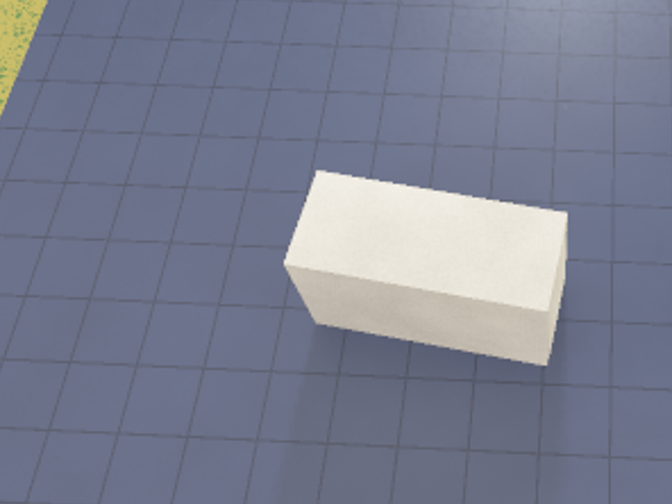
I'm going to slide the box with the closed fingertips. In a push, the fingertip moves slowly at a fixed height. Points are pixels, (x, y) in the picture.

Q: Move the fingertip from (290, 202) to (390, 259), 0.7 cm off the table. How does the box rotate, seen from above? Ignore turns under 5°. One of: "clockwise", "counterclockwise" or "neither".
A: neither
